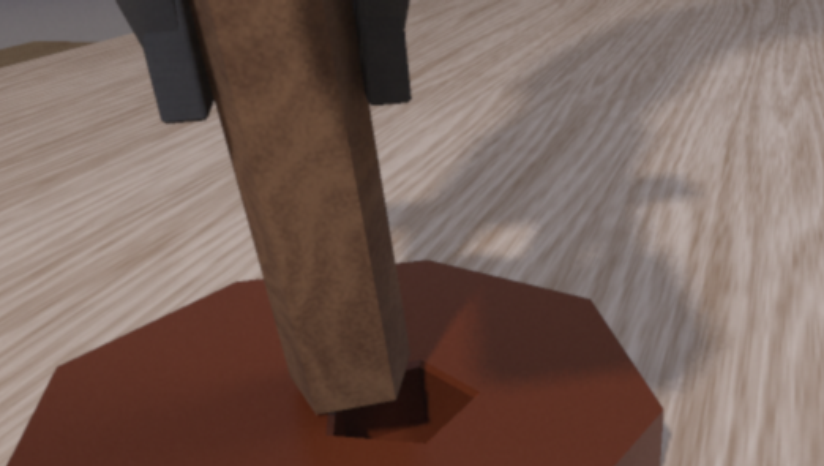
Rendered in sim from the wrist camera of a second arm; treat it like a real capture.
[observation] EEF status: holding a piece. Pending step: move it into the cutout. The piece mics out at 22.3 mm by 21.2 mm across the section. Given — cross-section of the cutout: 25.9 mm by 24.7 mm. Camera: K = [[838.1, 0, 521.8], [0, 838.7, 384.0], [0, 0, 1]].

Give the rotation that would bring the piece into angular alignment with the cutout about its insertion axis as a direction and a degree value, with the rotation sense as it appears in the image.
clockwise 23 deg
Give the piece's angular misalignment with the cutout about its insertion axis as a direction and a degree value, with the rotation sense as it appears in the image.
anticlockwise 23 deg
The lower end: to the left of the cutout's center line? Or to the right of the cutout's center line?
Left
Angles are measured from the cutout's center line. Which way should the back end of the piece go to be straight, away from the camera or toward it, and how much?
Away from the camera, 5 degrees.
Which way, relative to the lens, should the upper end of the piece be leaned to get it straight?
Away from the lens
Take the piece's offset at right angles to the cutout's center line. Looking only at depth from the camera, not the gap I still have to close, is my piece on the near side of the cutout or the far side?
It's on the far side.
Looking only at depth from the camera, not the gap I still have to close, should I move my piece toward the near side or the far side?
Toward the near side.
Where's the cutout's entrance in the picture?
(397, 400)
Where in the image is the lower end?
(352, 375)
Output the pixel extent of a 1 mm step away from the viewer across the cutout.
3.0
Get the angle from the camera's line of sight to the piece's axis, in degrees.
55
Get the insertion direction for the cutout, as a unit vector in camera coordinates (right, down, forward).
[0.03, 0.85, 0.53]
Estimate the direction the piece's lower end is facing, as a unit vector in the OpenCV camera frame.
[0.05, 0.80, 0.60]
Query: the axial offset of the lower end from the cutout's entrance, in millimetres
2
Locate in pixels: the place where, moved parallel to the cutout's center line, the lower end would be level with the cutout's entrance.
(353, 385)
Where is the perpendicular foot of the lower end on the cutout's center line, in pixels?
(395, 390)
